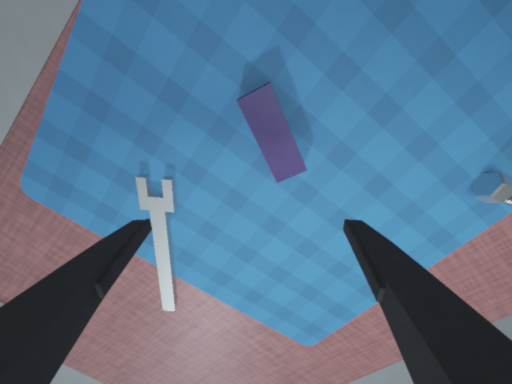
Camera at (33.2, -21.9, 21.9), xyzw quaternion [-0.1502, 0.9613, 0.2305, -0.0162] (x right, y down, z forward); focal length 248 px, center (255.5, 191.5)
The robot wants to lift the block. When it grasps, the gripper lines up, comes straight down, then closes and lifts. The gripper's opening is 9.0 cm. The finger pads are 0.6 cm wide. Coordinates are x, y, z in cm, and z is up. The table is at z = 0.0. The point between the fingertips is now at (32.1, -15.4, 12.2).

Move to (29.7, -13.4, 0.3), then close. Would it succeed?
No.

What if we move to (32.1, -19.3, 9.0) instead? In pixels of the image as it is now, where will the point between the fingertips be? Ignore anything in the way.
(271, 128)

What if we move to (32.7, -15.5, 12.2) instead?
(232, 219)

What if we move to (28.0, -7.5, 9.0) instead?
(271, 299)

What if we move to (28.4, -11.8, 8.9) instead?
(287, 254)
